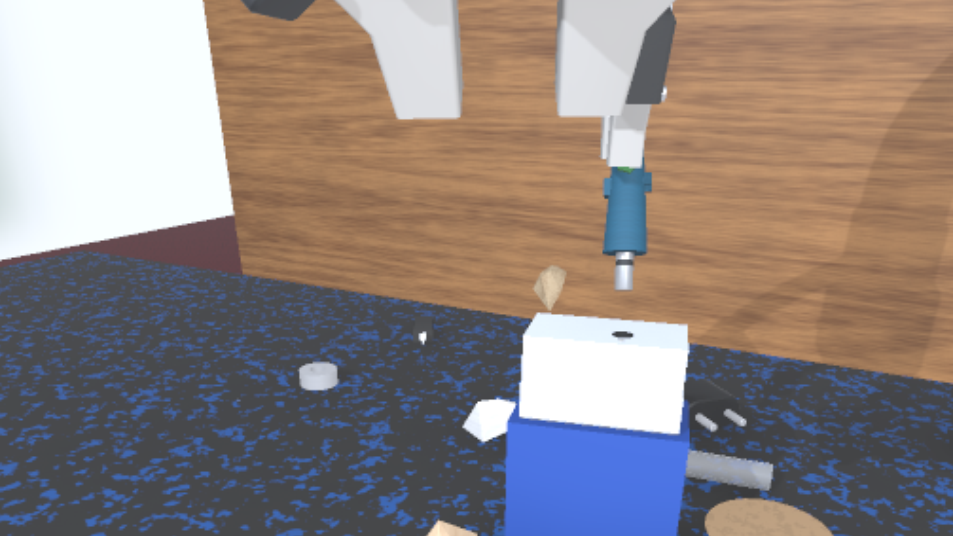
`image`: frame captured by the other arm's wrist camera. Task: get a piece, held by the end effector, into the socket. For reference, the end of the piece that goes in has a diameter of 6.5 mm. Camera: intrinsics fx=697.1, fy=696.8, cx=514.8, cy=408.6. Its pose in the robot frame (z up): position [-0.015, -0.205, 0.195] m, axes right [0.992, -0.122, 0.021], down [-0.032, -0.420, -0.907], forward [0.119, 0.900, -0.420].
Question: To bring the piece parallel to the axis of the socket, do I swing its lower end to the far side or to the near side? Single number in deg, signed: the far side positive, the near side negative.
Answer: 20
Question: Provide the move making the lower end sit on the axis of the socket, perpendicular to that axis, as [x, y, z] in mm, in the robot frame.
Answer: [0.1, -4.0, 0.0]
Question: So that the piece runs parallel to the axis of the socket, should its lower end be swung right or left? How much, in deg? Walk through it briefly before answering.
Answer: Lower end at (623, 290)
30 mm back along its center line: (626, 205)
If it were straight, that would be at (631, 204)
The difference has a component of 4.5 px left
At about 2.88 px/mm, that's 4.5 / 2.88 = 1.6 mm
Its upper end leans asin(1.6 / 30) = 3° that way, so its lower end points right
Answer: 3° left
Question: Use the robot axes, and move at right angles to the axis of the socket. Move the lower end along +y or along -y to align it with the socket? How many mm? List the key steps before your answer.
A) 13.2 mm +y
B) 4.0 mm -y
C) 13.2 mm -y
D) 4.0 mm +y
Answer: Move right ≈ 1.2 mm, along [0.96, -0.28, 0.00]
Move to the far side ≈ -3.8 mm, along [0.28, 0.96, 0.00]
y: 1.2 × -0.28 + -3.8 × 0.96 = -4.0 mm
Answer: B
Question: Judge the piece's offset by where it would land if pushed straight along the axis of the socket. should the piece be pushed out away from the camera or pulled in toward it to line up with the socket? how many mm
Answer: pulled in toward the camera, 3.8 mm
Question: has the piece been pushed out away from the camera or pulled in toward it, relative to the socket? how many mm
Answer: pushed out away from the camera, 3.8 mm
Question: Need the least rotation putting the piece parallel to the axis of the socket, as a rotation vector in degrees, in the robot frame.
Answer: [20, -3, 0]
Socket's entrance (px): (622, 334)
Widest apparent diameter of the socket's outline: 20 px
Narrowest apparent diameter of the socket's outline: 6 px
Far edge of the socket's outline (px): (623, 331)
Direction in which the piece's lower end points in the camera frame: [-0.02, 1.00, 0.08]
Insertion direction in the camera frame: [-0.02, 0.91, 0.42]
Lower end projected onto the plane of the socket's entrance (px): (619, 331)
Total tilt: 20°
